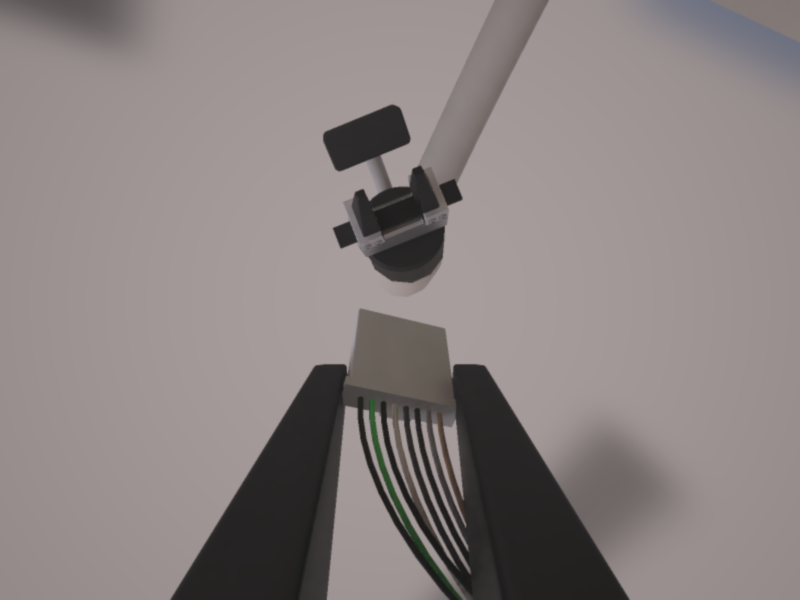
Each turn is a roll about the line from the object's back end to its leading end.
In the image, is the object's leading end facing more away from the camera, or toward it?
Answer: Away

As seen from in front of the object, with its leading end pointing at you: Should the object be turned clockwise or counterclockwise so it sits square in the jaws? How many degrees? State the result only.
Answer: Clockwise, 16°

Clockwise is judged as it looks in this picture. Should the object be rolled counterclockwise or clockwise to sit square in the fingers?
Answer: Counterclockwise

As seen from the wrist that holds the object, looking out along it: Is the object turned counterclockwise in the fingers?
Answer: No

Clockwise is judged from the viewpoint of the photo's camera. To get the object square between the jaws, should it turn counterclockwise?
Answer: Yes
